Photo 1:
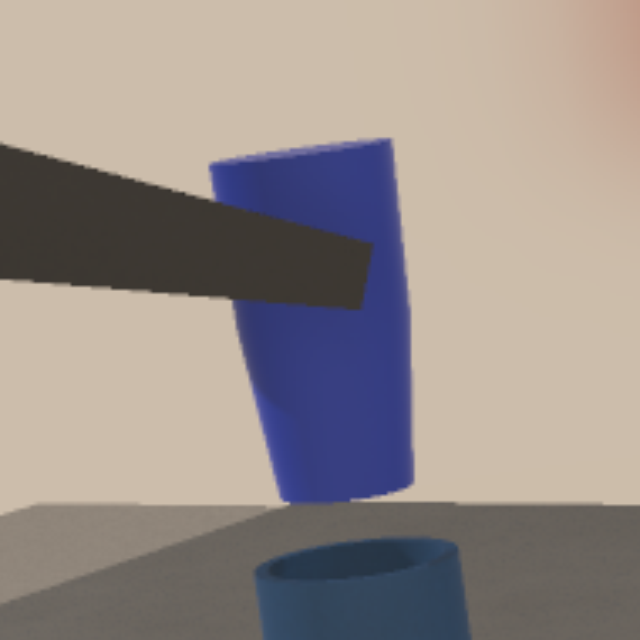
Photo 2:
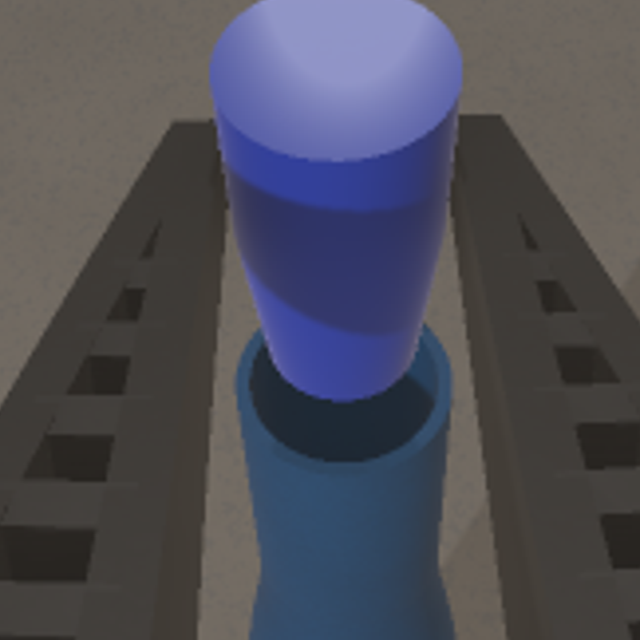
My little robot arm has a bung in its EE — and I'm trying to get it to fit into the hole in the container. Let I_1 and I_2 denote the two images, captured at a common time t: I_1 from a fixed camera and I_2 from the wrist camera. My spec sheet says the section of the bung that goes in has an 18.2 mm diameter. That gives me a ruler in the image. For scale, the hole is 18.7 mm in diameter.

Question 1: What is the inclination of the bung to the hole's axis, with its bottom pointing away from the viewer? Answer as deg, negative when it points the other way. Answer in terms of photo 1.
0

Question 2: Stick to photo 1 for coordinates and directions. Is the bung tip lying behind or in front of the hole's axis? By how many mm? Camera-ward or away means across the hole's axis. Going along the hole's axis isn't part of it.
0 mm

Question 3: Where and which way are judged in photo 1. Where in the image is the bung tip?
(346, 489)

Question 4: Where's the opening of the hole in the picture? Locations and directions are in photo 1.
(355, 559)

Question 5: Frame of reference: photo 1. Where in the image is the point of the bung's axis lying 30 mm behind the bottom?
(307, 207)

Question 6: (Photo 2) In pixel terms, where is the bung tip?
(342, 338)

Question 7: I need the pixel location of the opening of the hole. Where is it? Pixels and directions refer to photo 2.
(343, 381)

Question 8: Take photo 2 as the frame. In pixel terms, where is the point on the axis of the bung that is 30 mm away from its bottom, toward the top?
(337, 120)

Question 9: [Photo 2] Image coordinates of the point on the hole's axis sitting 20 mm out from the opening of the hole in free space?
(340, 258)

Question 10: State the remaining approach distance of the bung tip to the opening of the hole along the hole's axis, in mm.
7 mm

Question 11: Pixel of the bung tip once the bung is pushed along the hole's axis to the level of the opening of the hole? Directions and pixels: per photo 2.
(343, 380)

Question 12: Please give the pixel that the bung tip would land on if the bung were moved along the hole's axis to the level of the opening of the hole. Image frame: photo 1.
(356, 559)

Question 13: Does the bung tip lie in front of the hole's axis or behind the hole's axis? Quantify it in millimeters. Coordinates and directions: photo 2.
0 mm
